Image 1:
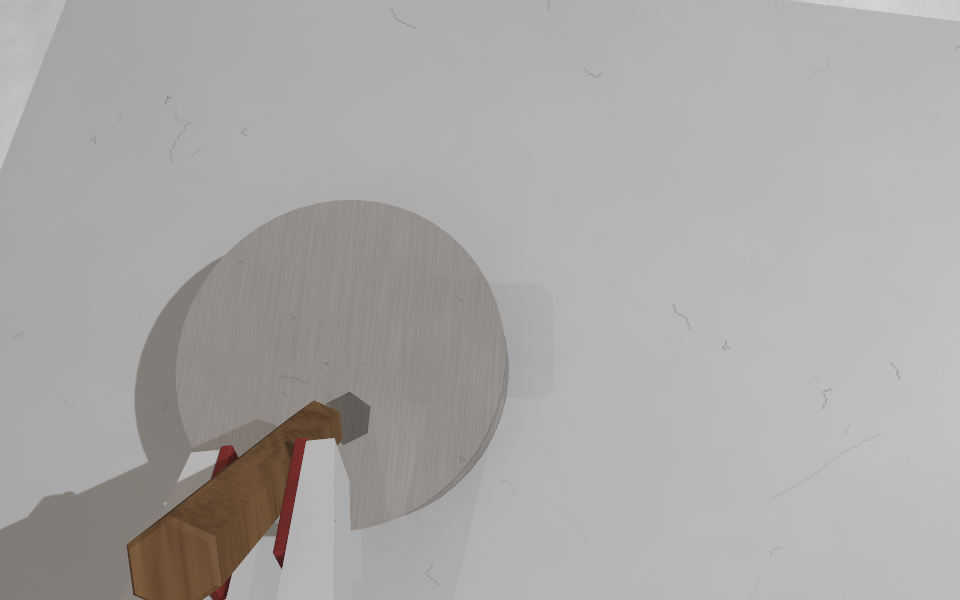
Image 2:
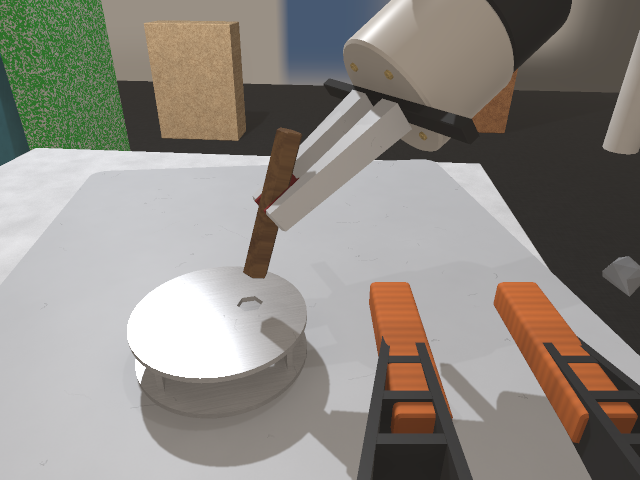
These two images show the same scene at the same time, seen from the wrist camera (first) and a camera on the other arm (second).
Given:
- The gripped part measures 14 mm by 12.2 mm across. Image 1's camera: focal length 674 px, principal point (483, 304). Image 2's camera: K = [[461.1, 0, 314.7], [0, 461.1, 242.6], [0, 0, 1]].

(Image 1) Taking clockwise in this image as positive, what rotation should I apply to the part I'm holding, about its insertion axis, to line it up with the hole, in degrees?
+9°

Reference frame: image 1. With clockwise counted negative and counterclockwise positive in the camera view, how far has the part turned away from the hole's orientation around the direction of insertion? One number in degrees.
+9°

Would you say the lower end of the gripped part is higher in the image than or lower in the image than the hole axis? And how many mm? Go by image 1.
Lower, 4 mm

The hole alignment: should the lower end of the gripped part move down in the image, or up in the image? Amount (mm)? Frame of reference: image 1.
Up, 4 mm

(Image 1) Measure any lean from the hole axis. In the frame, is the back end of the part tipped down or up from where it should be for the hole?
down

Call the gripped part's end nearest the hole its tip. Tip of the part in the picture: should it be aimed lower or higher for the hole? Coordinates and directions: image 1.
lower

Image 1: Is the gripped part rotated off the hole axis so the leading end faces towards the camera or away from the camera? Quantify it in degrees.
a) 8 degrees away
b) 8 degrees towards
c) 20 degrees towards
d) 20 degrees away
a
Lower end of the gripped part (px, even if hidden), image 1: (317, 427)
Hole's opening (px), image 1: (346, 418)
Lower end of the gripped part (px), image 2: (254, 273)
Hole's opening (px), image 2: (249, 303)
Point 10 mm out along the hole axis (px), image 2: (248, 289)
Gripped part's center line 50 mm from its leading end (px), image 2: (276, 187)
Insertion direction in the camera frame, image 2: [-0.01, 0.87, 0.49]
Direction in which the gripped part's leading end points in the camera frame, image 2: [-0.26, 0.91, 0.33]
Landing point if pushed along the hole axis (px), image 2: (256, 304)
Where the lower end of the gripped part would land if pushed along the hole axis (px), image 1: (340, 431)

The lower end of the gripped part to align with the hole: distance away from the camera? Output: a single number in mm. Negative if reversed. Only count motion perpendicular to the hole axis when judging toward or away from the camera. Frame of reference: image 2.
1
